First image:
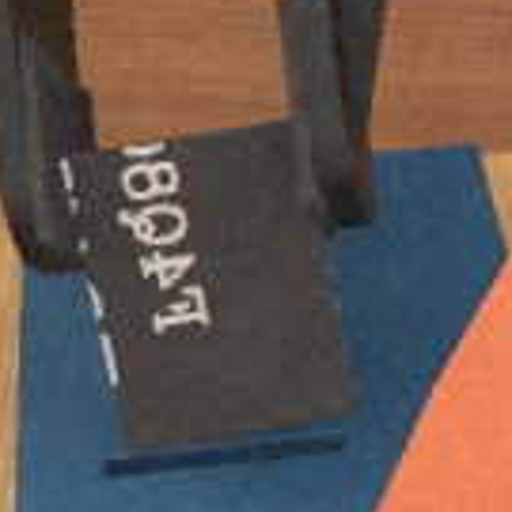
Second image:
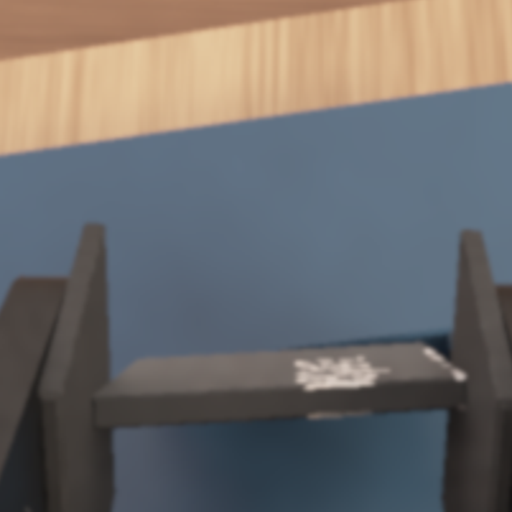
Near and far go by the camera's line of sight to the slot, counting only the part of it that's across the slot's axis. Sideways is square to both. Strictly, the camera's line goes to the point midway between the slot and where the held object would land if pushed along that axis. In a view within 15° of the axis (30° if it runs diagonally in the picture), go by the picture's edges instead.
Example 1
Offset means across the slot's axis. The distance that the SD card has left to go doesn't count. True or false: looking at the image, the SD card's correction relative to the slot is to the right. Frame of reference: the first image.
False
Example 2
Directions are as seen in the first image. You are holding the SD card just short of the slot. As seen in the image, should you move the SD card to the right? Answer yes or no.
No
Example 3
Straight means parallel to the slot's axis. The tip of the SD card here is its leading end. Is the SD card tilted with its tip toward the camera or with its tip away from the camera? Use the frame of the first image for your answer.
It's tilted 23° with its tip toward the camera.
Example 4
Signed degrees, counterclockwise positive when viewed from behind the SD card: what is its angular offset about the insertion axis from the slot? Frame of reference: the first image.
-3
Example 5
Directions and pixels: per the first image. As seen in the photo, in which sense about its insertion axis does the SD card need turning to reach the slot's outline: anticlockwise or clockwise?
anticlockwise
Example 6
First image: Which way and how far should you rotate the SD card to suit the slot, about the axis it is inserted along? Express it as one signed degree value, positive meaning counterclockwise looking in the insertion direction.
+3°
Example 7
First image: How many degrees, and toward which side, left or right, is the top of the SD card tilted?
6 degrees, left
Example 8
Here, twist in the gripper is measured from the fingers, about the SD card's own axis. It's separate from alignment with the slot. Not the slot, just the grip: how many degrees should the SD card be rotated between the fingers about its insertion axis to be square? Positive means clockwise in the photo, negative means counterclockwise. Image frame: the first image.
4°
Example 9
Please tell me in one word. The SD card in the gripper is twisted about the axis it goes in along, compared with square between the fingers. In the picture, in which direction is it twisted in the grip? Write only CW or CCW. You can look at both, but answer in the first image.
CCW
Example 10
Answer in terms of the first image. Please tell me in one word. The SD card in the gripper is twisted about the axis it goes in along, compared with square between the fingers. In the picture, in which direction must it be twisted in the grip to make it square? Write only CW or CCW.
CW
